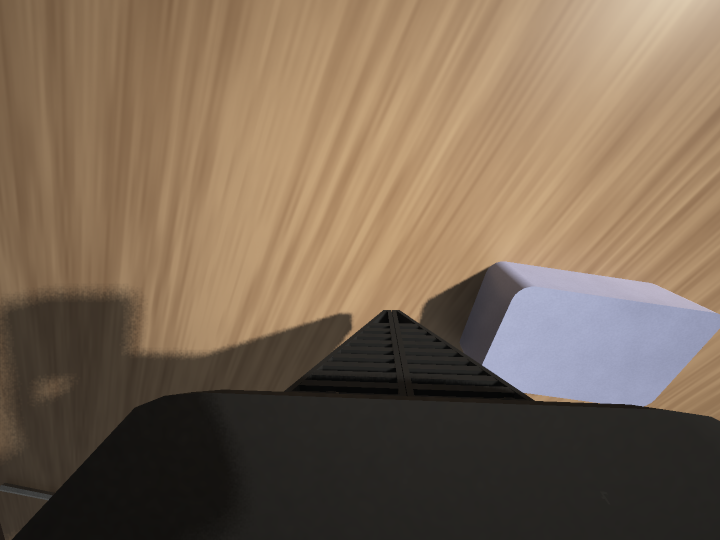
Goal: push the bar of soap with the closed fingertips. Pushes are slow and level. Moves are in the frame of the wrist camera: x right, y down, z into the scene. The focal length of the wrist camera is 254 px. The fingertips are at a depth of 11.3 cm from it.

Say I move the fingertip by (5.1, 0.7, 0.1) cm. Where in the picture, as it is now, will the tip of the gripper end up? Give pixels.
(504, 334)

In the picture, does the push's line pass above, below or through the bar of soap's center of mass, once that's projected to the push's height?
Through it

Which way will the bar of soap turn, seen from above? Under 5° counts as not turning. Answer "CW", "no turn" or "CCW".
no turn
